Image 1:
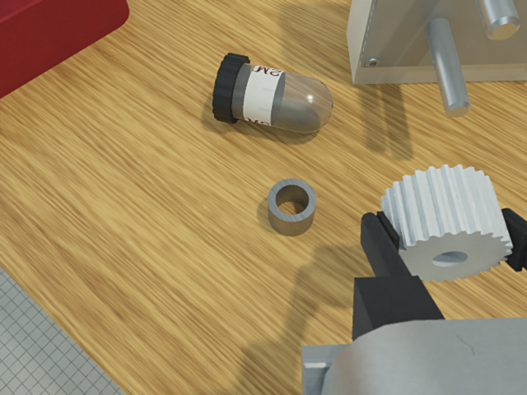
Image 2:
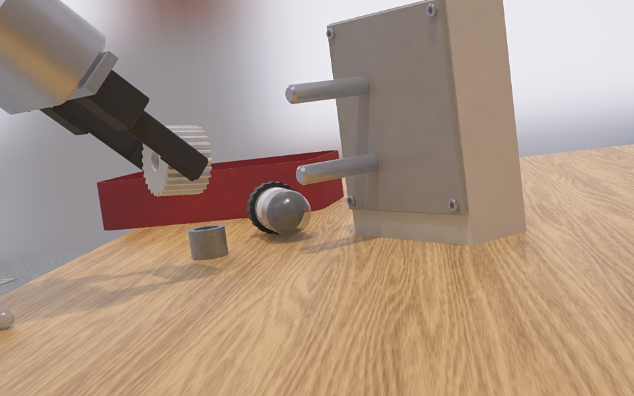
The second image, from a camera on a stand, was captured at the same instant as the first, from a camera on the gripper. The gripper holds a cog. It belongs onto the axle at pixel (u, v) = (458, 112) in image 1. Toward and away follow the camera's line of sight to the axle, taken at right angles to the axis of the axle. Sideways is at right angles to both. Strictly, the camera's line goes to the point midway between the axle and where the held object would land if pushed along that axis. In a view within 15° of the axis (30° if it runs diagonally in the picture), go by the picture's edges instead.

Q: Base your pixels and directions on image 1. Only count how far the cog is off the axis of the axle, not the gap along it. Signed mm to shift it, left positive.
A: -14.7 mm

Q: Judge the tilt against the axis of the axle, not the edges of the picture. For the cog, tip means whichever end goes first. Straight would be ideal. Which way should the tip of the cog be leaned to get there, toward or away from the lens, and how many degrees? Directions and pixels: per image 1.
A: Toward the lens, 6.2°

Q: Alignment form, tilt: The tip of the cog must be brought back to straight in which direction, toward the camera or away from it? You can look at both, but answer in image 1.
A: The tip must be brought back 6.2° toward the camera.

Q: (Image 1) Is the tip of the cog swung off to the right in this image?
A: No.

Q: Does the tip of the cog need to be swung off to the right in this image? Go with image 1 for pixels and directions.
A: Yes.

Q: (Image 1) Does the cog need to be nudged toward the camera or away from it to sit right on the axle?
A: Away from it

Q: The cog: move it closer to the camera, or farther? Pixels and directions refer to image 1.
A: Farther
